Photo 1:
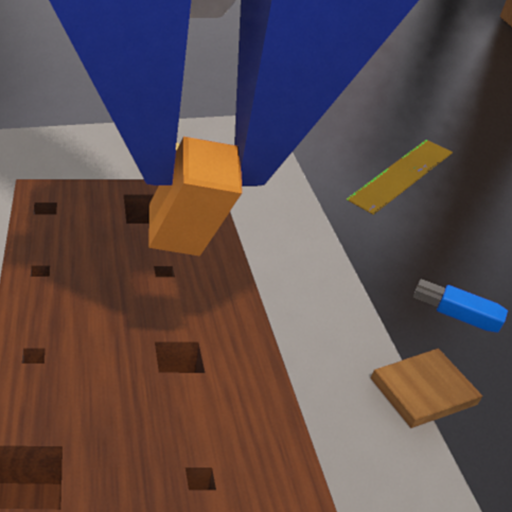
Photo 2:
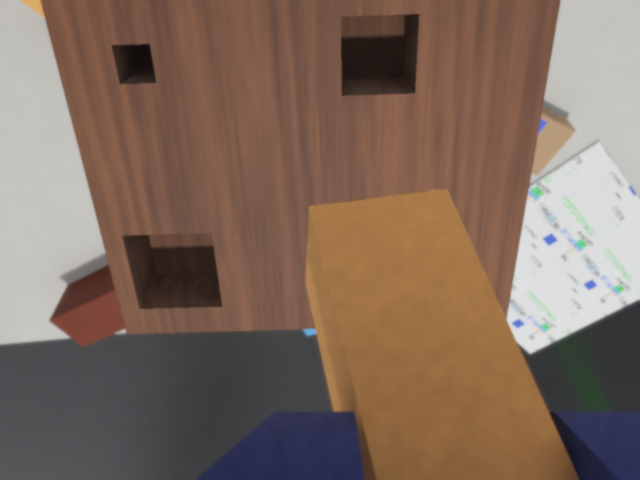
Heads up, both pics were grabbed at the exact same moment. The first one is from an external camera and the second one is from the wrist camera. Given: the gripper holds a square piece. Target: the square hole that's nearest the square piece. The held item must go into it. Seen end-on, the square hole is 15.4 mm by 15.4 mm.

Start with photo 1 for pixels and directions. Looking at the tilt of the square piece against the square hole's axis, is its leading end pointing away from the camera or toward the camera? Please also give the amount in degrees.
25° away

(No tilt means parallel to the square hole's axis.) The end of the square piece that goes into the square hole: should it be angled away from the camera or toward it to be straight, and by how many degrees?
Toward the camera, 25°

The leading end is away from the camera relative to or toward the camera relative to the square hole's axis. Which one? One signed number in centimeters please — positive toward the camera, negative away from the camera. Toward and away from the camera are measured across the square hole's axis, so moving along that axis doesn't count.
1.13

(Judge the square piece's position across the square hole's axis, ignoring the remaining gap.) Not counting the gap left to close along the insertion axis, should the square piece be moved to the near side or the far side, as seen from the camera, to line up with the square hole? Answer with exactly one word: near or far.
far

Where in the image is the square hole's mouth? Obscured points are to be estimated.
(179, 356)

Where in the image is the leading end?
(173, 231)

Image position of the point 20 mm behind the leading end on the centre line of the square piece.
(195, 193)

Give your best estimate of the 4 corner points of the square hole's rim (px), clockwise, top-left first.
(154, 341), (198, 342), (205, 373), (158, 372)

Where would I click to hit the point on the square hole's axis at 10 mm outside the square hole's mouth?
(181, 334)

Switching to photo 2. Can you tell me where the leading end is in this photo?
(368, 232)

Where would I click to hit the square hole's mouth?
(379, 56)

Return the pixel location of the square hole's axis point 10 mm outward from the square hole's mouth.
(384, 65)

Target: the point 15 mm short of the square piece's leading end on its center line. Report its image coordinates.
(406, 351)

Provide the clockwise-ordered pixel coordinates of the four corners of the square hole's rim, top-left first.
(340, 16), (419, 13), (415, 93), (341, 95)

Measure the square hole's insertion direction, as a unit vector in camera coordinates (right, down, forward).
[0.00, -0.47, 0.88]

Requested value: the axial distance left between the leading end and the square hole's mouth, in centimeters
5.73

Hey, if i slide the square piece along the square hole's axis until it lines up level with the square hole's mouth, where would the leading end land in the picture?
(345, 108)

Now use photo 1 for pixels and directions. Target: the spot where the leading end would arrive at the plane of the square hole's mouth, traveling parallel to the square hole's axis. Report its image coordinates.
(162, 378)

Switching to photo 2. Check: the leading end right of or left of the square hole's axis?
Left

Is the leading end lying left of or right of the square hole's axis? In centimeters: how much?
0.65 cm left

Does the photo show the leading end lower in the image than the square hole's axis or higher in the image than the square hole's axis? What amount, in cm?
1.05 cm lower

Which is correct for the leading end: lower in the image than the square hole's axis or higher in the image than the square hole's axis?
Lower
